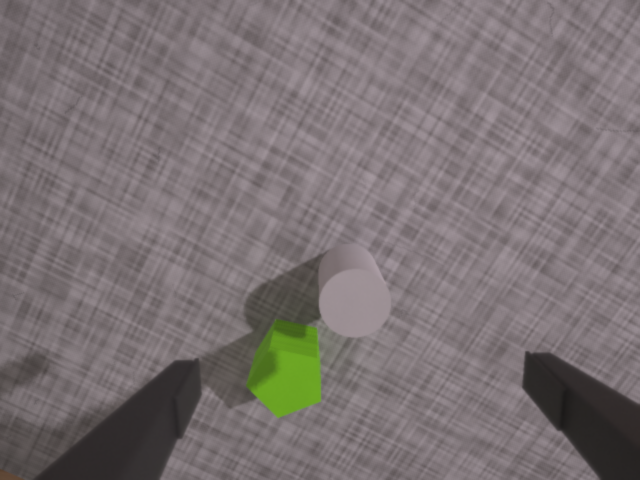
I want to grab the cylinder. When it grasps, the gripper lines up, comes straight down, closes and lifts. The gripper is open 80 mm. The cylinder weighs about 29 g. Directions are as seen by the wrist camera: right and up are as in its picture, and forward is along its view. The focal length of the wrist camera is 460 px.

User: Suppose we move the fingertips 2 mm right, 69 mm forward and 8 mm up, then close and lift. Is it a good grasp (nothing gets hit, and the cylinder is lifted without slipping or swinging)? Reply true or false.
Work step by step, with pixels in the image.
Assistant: Open fingertips: (251, 305) and (452, 301)
Their height above the table: 52 mm
Way in: clear.
Between the pads: nothing. They close 6 mm short of it.
Answer: false
